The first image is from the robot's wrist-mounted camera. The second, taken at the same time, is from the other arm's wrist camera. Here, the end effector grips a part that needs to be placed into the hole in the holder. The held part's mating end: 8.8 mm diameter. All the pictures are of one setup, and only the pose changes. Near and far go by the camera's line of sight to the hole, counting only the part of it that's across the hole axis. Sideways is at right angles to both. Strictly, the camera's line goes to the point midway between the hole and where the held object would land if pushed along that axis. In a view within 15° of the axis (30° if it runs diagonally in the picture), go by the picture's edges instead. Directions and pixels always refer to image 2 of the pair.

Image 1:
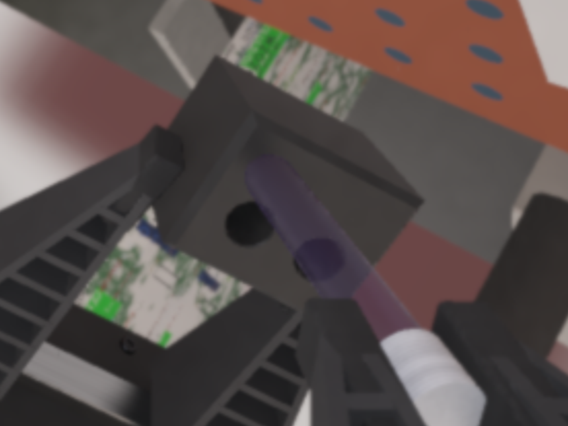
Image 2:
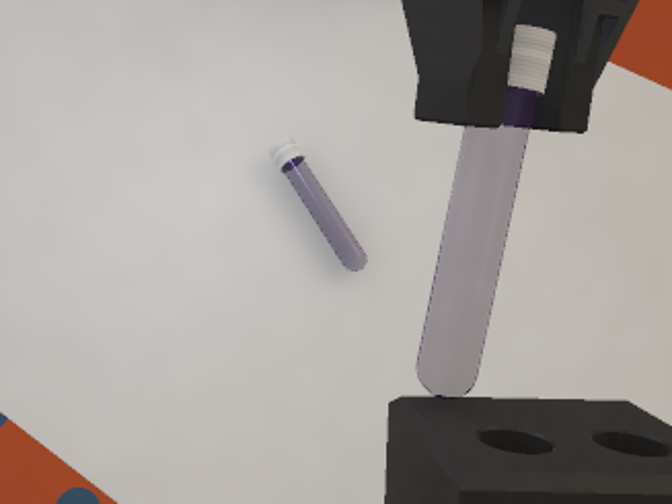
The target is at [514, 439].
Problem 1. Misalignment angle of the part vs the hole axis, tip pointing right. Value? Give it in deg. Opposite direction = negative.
-8
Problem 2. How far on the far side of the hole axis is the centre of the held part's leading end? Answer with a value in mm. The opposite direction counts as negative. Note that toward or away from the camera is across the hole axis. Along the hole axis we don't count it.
8.9
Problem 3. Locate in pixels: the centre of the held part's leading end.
[440, 396]
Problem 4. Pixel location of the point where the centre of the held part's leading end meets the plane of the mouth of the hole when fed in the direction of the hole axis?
[440, 409]

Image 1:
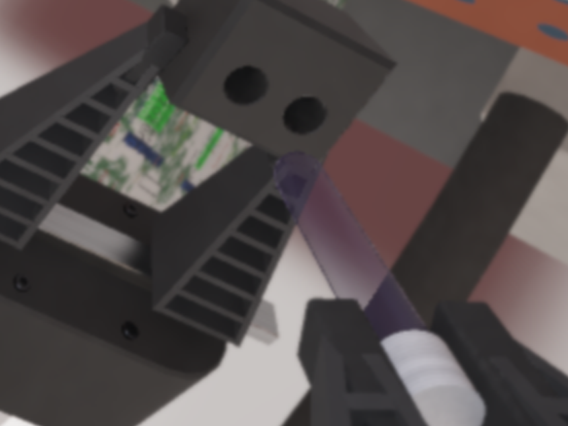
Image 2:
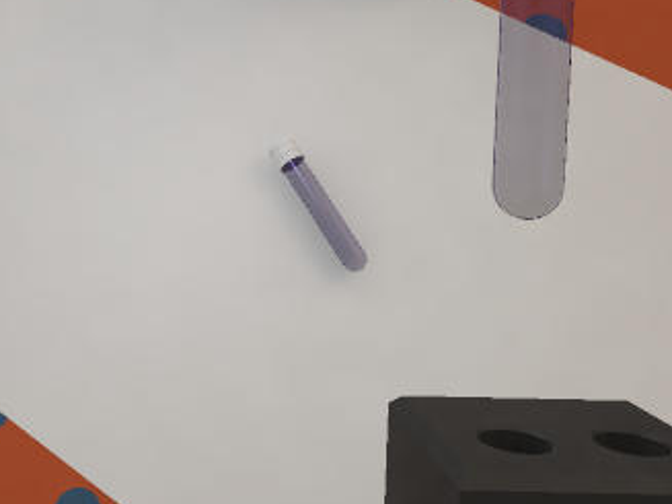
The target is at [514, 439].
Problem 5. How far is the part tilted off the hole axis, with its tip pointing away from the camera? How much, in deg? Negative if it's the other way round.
0
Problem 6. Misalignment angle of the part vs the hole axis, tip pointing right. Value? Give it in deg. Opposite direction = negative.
0
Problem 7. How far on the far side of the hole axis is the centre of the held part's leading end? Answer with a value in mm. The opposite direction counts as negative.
0.0
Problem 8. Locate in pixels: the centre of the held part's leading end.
[525, 219]
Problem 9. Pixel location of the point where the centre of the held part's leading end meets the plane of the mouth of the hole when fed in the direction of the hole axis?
[514, 439]

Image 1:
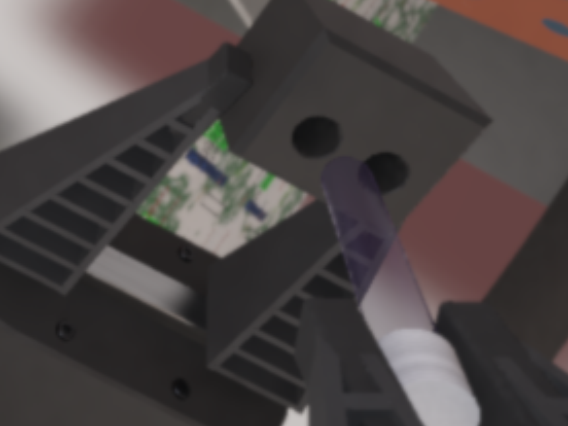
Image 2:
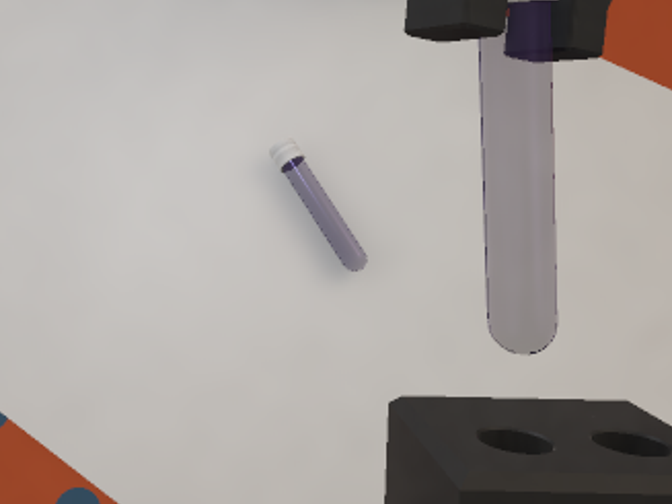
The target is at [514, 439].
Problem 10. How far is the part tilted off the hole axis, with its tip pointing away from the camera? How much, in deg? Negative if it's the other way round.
4
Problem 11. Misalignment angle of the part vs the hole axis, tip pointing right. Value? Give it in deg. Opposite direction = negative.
4
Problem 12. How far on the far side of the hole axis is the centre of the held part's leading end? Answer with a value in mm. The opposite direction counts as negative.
1.5
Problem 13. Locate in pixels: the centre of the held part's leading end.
[522, 352]
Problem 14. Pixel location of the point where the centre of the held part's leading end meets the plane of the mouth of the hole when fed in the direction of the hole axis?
[518, 436]
